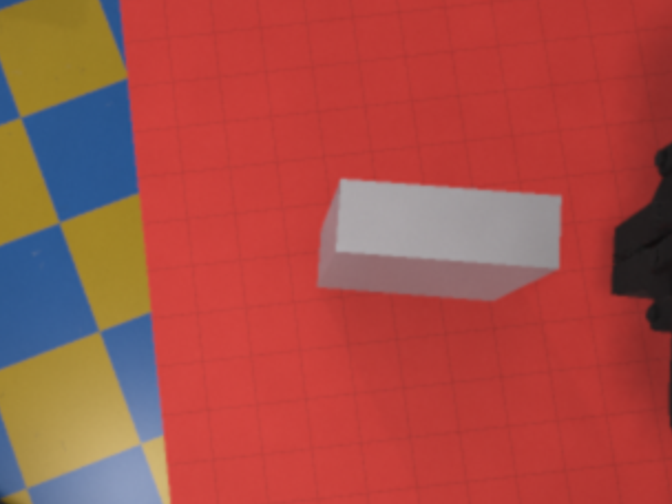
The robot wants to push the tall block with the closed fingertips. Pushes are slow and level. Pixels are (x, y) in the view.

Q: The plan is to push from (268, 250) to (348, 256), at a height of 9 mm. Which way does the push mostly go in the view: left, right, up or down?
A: right

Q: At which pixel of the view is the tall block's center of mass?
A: (425, 246)

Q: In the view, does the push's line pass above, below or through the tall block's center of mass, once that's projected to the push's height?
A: Through it

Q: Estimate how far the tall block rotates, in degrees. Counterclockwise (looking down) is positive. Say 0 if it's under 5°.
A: 0
